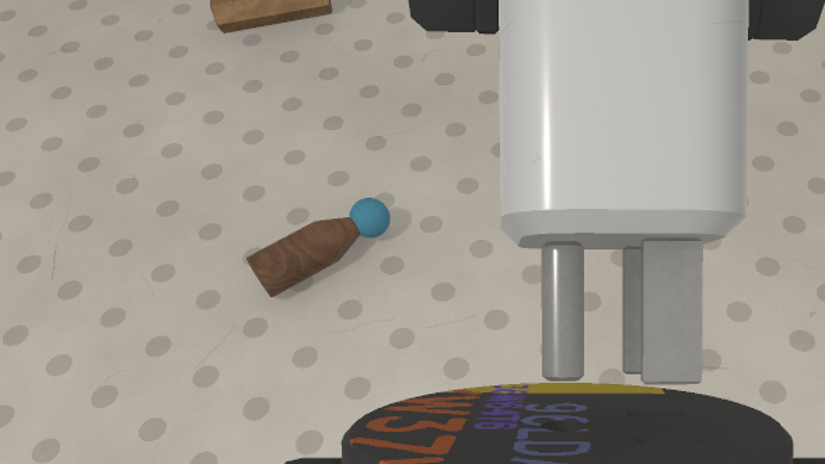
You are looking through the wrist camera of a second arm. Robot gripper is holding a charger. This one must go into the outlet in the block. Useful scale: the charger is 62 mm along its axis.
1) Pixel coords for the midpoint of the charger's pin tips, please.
[614, 379]

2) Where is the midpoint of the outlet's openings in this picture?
[615, 425]

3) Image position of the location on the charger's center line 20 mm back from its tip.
[614, 201]

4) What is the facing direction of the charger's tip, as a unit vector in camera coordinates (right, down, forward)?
[0.00, 1.00, 0.06]

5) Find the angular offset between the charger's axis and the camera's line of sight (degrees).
85

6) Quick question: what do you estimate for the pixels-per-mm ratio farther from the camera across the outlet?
2.1

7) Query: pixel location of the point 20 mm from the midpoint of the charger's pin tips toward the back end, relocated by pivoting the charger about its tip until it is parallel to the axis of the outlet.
[616, 200]

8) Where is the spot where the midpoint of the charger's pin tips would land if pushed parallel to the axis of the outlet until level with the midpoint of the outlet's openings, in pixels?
[614, 425]

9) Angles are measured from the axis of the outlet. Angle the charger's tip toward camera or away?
away

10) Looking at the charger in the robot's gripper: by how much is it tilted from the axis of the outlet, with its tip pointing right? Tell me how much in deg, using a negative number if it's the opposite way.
+1

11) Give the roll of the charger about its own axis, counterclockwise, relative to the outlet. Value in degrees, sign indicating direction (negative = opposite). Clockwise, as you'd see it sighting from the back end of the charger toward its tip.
+5
